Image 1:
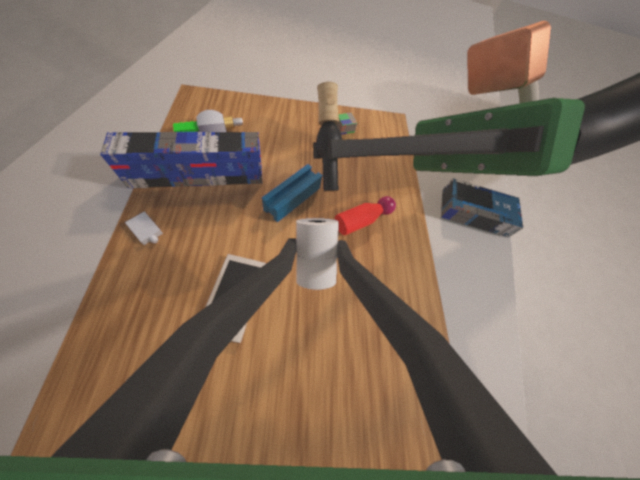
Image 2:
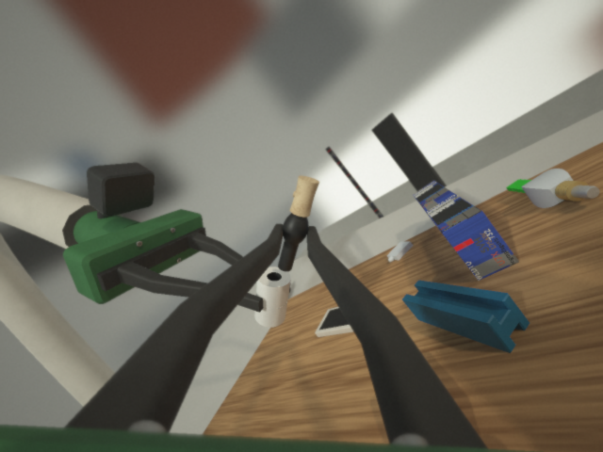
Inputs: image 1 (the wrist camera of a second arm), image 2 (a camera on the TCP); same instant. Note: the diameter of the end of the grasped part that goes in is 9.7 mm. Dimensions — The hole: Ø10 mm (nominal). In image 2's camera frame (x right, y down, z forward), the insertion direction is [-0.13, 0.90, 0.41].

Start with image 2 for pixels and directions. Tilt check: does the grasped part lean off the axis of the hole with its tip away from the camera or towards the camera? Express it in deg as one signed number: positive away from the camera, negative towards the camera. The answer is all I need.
0
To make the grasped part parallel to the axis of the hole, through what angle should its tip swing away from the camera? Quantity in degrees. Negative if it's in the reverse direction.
0
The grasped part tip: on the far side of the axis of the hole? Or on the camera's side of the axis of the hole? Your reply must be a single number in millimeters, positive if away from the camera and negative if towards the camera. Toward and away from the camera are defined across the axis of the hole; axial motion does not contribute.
-13
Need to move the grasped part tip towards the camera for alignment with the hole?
No
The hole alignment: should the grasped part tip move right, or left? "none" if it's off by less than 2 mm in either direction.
Left
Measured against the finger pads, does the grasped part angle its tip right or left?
Left
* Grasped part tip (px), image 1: (331, 191)
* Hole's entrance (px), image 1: (317, 221)
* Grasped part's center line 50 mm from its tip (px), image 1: (328, 106)
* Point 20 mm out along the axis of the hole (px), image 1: (317, 187)
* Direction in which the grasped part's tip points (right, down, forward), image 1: [0.04, 0.99, 0.12]
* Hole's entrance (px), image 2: (274, 276)
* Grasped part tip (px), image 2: (284, 267)
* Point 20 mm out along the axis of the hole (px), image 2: (276, 253)
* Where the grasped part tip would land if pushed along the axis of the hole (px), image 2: (282, 288)
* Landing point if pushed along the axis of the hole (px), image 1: (330, 218)
